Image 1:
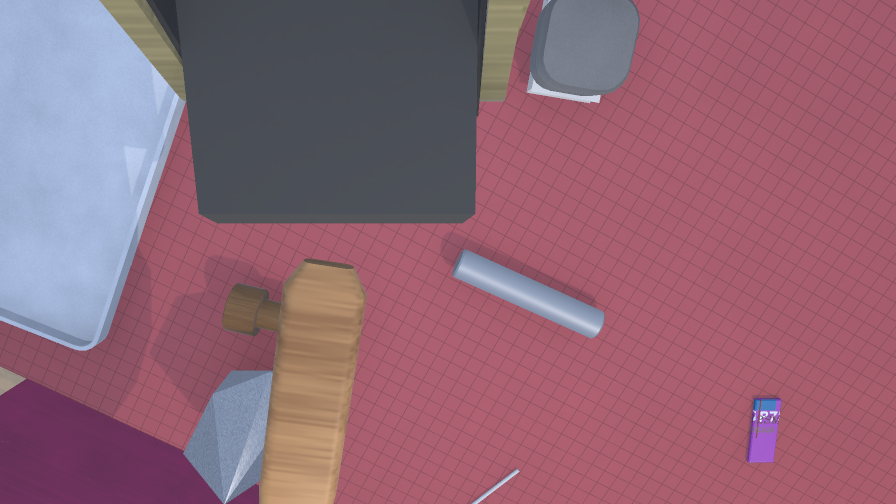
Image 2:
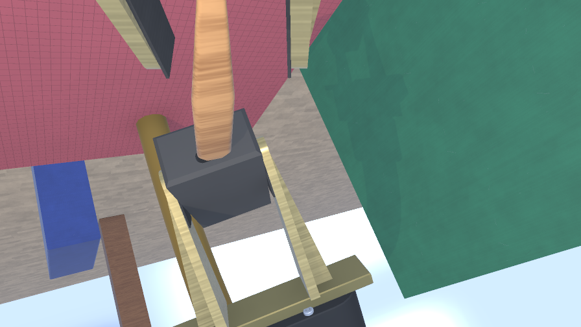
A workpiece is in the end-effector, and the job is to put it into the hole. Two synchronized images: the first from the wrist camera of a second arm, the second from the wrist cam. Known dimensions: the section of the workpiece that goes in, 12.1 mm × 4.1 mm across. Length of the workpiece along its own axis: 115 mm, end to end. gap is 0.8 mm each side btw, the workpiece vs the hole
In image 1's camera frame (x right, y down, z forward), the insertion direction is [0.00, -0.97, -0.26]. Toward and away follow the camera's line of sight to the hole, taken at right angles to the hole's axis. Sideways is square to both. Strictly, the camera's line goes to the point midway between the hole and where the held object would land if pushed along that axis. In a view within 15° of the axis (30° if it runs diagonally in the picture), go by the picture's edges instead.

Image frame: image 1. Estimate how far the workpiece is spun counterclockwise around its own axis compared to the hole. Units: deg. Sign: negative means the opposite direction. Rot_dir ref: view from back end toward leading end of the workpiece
-3.4
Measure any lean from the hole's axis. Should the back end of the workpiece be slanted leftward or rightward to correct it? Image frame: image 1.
It should be slanted rightward.
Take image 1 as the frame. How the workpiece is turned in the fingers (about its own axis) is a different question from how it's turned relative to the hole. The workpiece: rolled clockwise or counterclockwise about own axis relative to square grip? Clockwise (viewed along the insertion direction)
counterclockwise
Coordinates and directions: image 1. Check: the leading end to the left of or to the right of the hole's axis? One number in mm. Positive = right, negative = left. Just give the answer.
-1
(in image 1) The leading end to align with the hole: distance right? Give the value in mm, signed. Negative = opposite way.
+1
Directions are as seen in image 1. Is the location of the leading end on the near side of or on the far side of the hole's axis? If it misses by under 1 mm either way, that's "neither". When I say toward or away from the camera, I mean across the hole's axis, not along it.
near side
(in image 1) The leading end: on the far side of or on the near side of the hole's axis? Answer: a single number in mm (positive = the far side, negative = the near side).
-4
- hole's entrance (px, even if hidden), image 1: (335,215)
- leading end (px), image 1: (329,263)
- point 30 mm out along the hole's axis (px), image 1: (344,398)
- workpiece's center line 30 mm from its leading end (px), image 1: (303,446)
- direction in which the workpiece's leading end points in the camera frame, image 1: [0.18, -0.95, -0.24]
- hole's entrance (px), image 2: (213,152)
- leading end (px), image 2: (214,156)
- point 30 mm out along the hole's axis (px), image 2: (194,113)
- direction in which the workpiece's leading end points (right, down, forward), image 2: [-0.16, 0.42, 0.89]
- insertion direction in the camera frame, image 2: [0.01, 0.38, 0.93]
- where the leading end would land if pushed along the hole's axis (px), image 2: (217,162)
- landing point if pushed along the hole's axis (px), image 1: (326,222)
